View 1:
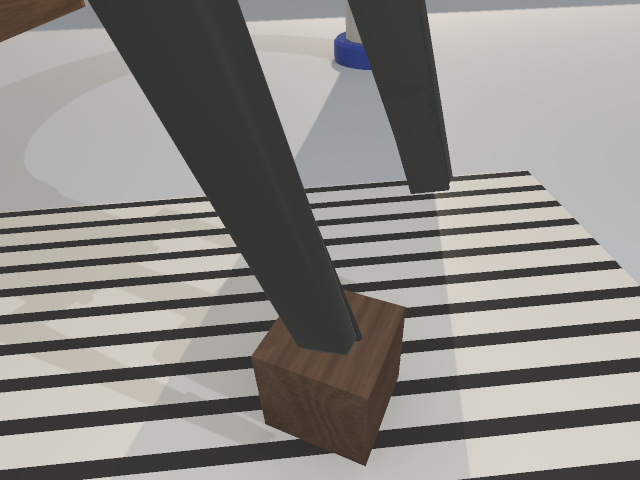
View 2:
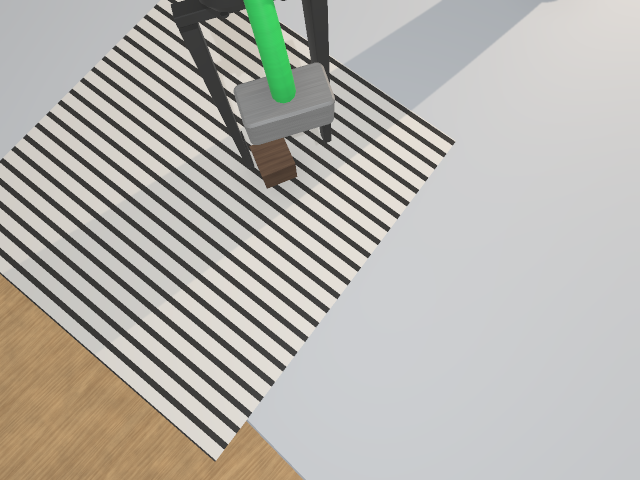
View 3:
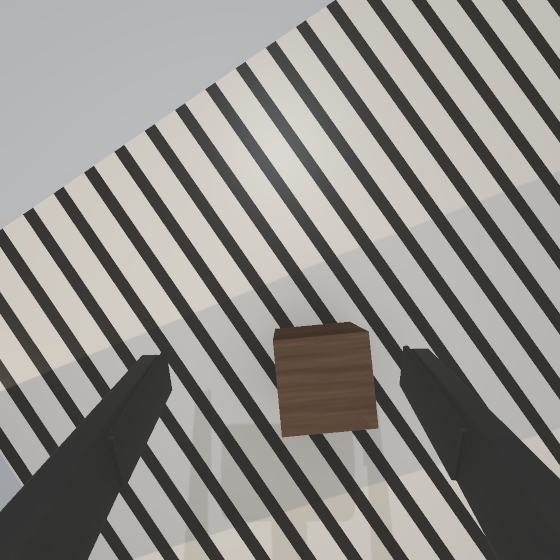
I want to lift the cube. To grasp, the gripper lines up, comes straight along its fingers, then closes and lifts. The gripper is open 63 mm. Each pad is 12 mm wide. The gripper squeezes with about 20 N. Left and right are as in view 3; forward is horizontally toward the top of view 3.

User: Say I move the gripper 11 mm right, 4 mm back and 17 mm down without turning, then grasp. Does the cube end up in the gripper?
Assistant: No.

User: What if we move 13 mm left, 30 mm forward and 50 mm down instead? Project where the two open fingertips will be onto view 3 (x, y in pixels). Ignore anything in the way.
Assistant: [180, 271] and [329, 267]
